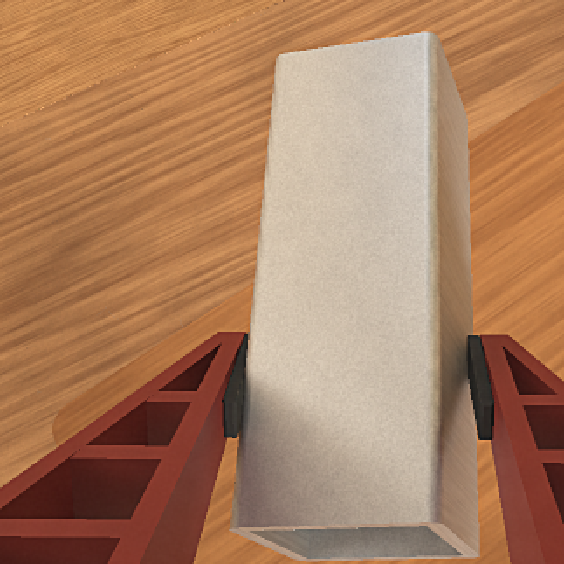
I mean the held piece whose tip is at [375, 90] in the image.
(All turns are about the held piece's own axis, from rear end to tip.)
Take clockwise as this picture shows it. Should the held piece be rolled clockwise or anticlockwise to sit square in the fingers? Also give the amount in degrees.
15.3 deg clockwise
